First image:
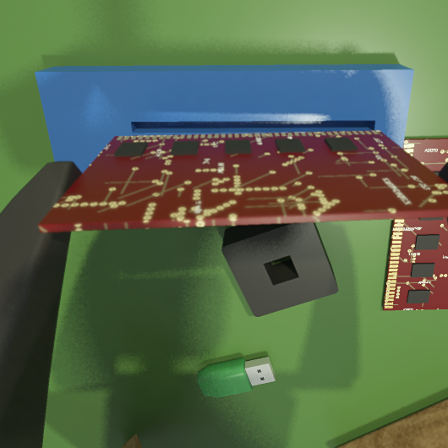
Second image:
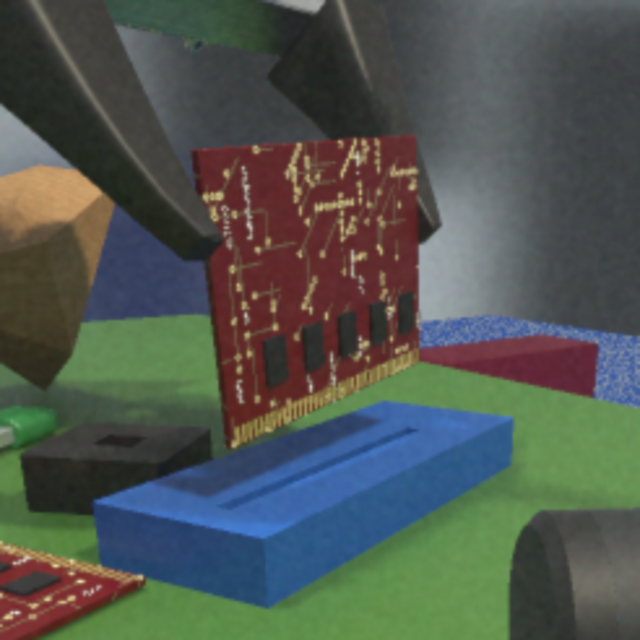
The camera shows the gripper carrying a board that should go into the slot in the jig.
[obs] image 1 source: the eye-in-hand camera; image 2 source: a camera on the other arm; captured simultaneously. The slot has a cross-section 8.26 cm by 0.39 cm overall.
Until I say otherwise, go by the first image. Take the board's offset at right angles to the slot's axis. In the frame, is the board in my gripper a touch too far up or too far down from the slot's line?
up
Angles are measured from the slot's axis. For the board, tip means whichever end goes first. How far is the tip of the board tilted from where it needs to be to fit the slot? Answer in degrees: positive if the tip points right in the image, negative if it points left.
-5°
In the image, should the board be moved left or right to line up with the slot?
Right
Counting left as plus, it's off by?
0.6 mm
